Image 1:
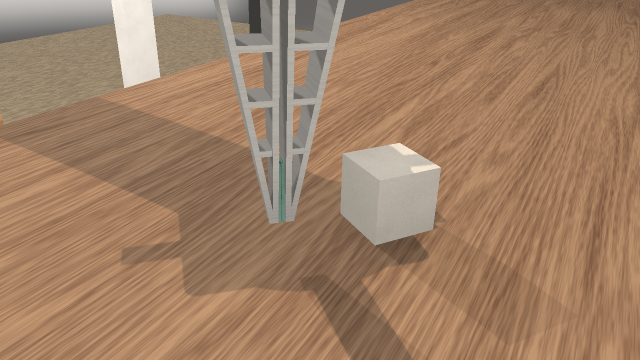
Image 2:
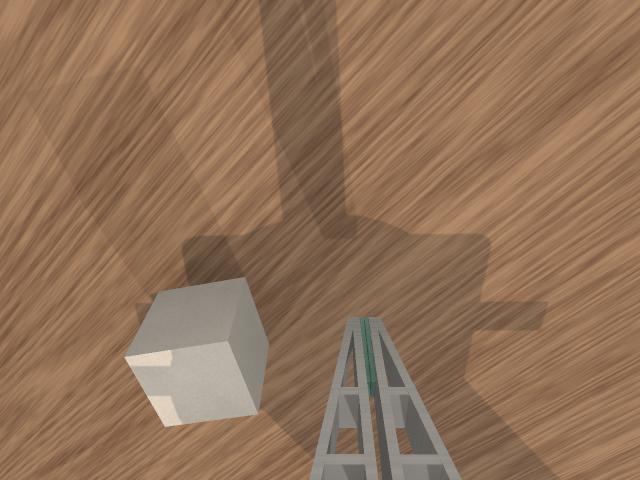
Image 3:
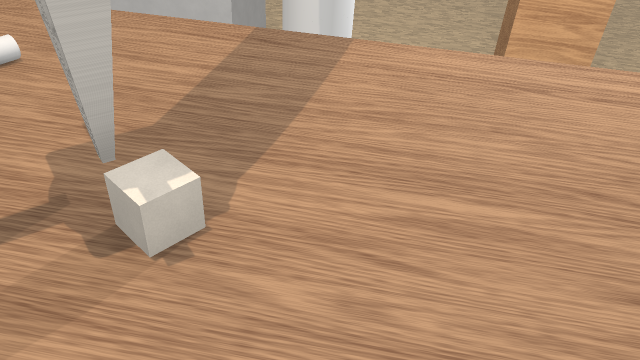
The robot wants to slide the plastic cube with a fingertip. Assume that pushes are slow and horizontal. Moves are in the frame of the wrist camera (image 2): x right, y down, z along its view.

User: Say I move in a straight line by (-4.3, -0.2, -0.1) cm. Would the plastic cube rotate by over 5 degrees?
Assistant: Yes
